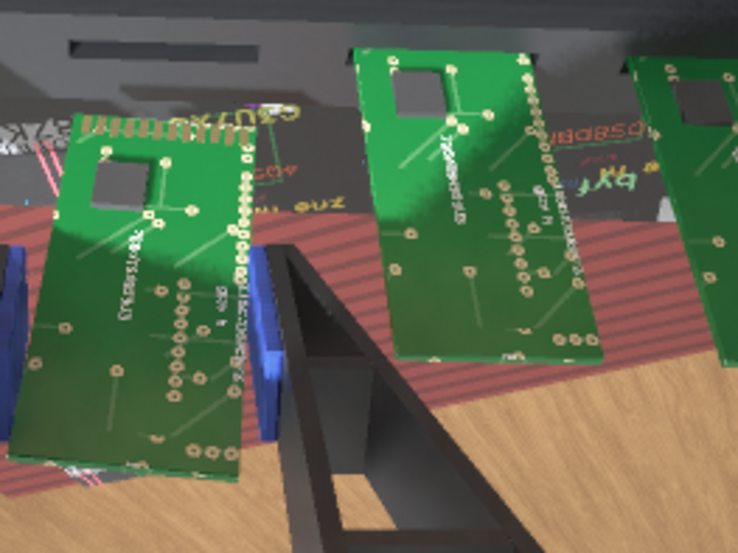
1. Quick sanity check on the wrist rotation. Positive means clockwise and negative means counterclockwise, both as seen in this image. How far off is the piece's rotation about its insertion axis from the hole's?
-2°
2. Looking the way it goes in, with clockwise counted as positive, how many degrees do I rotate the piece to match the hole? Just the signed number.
+2
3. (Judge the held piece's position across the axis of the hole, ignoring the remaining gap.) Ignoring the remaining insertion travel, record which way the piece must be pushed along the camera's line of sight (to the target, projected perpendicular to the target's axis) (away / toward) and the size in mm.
Toward, 1.5 mm
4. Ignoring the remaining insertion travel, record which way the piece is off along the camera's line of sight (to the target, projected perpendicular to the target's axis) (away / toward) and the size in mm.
Away, 1.5 mm
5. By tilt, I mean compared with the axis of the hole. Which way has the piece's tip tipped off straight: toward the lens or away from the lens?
Away from the lens, by 8°.
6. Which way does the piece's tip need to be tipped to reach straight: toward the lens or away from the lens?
Toward the lens, by 8°.
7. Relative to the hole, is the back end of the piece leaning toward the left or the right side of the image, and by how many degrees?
Toward the left side, 5 degrees
